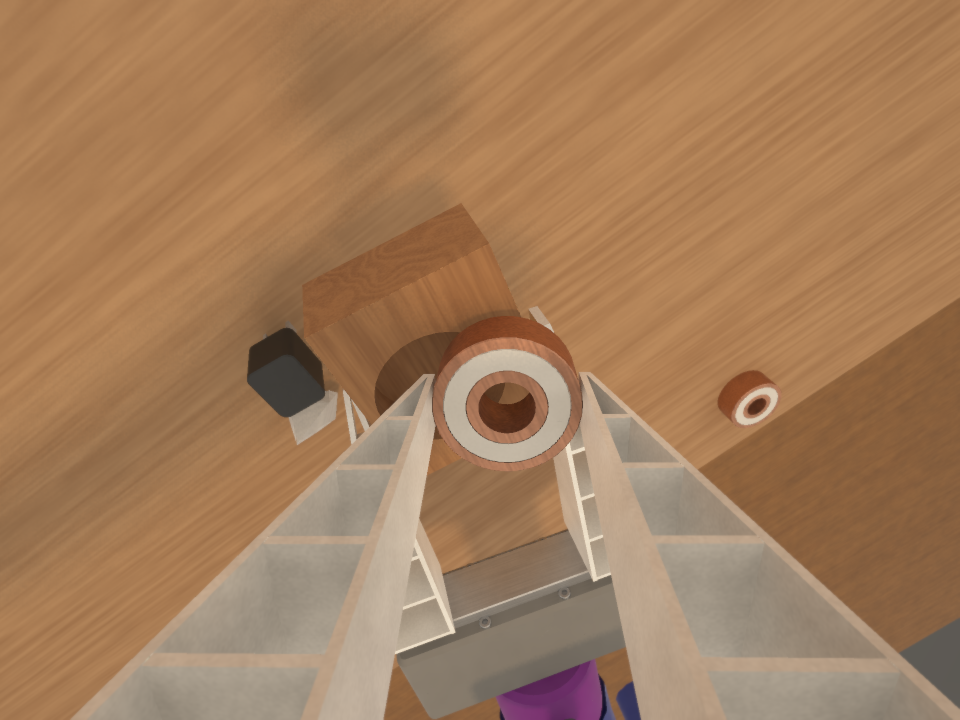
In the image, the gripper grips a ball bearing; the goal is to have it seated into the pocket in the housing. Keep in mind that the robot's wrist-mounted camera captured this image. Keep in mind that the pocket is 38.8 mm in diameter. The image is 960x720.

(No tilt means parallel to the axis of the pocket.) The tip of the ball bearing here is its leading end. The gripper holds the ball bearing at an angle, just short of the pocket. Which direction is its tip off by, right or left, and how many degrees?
Right, 12 degrees
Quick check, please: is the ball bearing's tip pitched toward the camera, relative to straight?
No
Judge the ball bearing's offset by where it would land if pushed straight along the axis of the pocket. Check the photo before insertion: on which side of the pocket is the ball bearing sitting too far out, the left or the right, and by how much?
The right, 18 mm
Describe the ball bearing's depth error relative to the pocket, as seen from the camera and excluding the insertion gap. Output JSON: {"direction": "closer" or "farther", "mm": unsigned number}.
{"direction": "closer", "mm": 1}
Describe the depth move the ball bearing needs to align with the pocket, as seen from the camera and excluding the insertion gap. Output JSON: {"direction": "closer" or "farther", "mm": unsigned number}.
{"direction": "farther", "mm": 1}
